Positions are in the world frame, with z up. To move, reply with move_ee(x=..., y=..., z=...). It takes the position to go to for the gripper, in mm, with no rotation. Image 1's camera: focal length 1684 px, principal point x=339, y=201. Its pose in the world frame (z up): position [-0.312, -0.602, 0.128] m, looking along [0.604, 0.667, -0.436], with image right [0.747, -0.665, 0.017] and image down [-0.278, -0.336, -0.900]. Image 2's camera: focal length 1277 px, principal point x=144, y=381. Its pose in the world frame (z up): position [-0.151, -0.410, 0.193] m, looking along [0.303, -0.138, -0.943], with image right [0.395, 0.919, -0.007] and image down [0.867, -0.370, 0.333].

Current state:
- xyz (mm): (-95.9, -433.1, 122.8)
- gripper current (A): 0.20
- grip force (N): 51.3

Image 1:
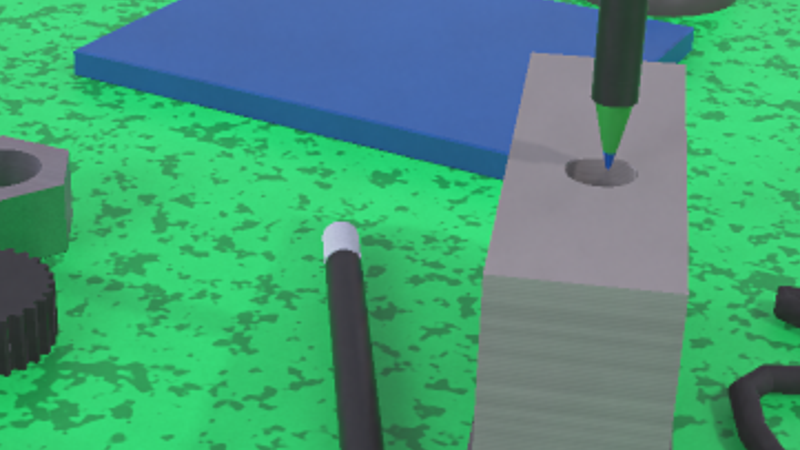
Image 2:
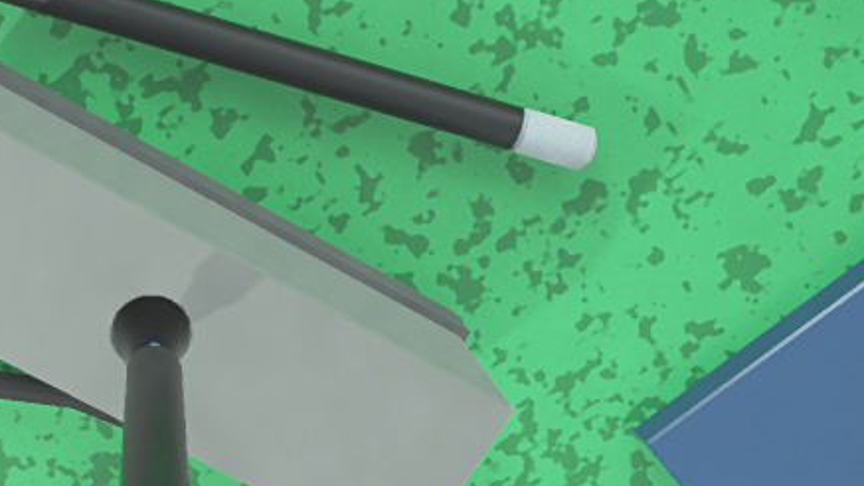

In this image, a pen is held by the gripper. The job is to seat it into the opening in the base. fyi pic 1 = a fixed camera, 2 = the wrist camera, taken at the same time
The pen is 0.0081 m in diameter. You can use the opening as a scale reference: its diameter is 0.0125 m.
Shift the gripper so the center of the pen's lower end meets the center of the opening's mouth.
move_ee(x=-97.5, y=-432.9, z=122.7)
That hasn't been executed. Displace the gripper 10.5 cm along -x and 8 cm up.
move_ee(x=-200.9, y=-433.1, z=202.8)
